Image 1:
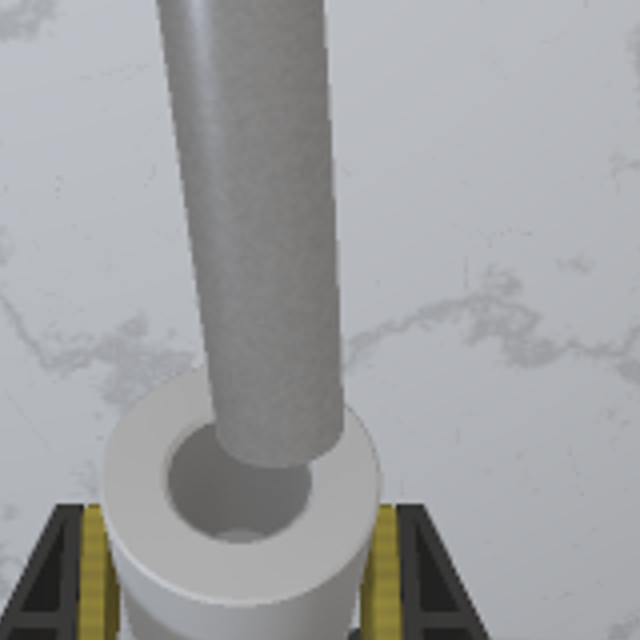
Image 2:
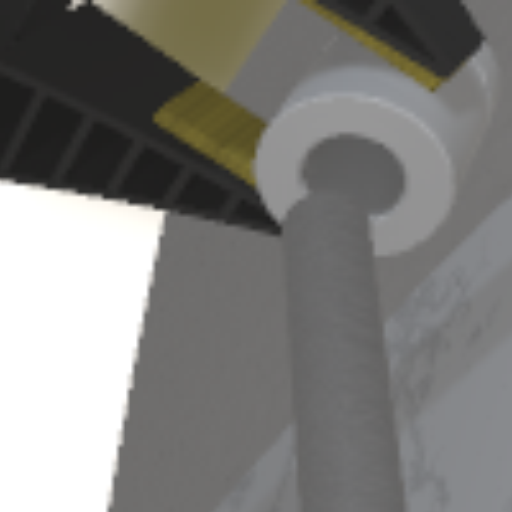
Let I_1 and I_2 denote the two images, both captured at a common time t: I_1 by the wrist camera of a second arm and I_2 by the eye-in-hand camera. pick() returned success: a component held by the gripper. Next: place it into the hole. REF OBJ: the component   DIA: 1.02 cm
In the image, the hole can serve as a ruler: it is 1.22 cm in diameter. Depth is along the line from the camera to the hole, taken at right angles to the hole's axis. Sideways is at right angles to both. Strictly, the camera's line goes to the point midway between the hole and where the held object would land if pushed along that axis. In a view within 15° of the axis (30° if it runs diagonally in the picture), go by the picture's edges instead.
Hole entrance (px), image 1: (239, 473)
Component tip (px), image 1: (279, 425)
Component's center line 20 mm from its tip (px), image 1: (259, 200)
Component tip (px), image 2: (325, 225)
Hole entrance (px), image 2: (352, 180)
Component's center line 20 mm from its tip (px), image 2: (335, 327)
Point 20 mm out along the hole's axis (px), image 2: (307, 263)
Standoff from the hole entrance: 7.0 mm
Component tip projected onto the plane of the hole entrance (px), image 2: (340, 198)
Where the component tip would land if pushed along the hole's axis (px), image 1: (277, 470)
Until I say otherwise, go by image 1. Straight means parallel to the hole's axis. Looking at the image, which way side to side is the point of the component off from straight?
Right
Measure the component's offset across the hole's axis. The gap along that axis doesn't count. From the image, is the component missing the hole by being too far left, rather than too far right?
No
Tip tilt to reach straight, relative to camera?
17° away from the camera.
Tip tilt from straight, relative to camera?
17° toward the camera.
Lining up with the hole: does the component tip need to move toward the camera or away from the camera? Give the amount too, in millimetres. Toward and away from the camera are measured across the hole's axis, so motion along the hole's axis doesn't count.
0.4 mm toward
